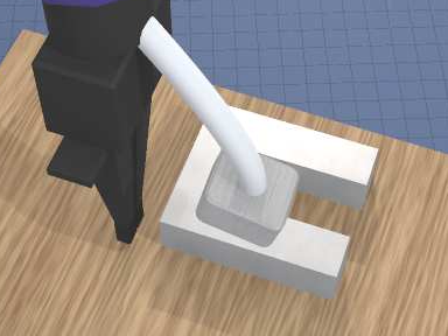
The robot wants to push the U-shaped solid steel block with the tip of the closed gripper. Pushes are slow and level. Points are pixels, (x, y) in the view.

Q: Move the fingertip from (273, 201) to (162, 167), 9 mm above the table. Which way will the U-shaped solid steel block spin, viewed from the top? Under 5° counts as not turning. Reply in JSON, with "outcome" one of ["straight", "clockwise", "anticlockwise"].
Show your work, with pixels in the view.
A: In the view, it goes mostly left.
The center of mass is at (261, 194). Projected to the push's height, it's at (261, 199).
The push's line passes through the center of mass.
Pushing left, through the center of mass, slides it with almost no turn.
Answer: {"outcome": "straight"}
